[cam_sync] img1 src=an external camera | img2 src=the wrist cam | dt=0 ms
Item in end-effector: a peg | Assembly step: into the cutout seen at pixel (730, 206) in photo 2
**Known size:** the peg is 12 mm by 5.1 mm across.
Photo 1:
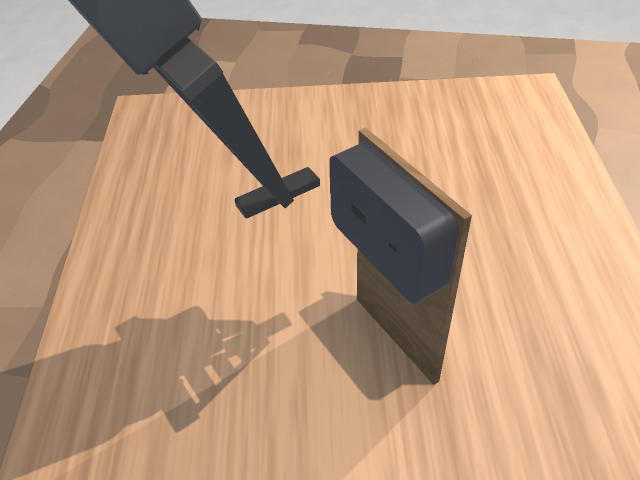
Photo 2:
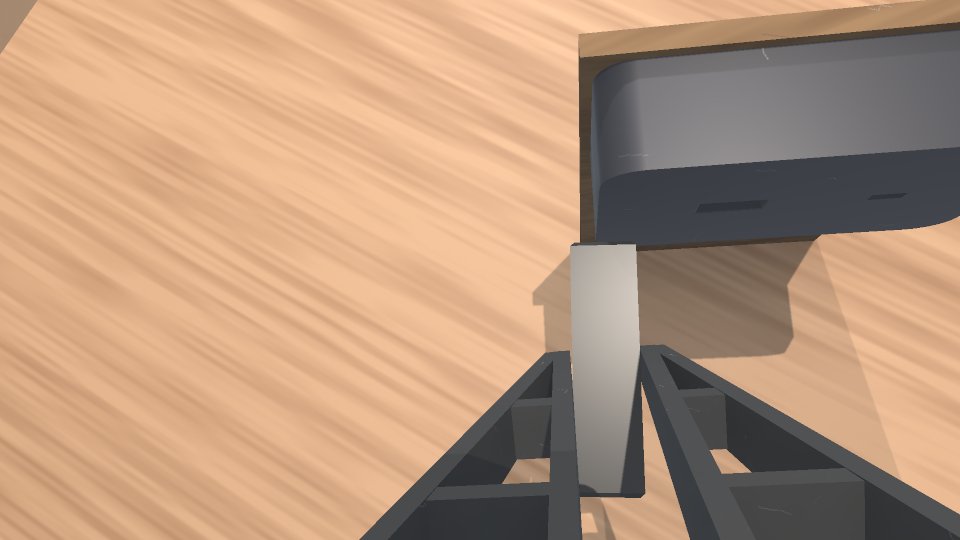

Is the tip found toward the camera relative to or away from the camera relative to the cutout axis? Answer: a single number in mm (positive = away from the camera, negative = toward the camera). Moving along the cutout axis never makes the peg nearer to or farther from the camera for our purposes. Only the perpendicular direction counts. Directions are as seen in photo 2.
-16.4
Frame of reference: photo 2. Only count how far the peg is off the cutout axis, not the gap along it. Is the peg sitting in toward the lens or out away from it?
in
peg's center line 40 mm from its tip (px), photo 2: [608, 463]
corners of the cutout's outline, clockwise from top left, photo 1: [351, 202], [365, 216], [365, 225], [351, 211]
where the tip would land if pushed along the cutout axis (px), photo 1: [329, 169]
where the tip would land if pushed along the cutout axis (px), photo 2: [599, 196]
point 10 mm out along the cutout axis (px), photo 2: [736, 254]
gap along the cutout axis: 9.4 mm
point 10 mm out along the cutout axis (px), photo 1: [342, 221]
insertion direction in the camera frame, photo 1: [0.83, -0.42, 0.36]
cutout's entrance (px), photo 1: [358, 214]
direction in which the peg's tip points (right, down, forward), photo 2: [0.01, -0.98, 0.20]
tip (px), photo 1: [315, 175]
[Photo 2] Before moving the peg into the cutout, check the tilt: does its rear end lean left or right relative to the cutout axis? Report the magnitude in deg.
left, 2 deg
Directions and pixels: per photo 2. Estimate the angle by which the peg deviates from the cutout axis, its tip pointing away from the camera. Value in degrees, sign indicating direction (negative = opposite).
0
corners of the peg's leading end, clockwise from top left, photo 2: [574, 242], [631, 241], [629, 245], [574, 247]
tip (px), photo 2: [602, 244]
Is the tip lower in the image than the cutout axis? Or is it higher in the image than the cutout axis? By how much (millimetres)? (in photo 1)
higher, 28.5 mm
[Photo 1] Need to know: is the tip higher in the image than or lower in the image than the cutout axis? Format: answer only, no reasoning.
higher
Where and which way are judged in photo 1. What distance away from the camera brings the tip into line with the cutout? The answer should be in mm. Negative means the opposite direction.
-8.4
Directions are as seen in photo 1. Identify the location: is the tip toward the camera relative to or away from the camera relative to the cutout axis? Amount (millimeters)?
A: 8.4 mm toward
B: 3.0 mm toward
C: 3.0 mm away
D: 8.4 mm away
D
